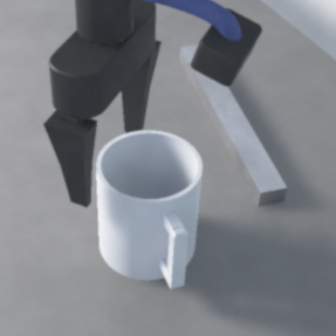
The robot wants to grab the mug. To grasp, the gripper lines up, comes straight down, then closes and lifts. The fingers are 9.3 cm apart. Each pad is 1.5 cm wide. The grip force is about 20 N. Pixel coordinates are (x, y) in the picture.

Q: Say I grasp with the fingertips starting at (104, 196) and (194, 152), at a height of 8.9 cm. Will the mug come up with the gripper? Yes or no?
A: Yes
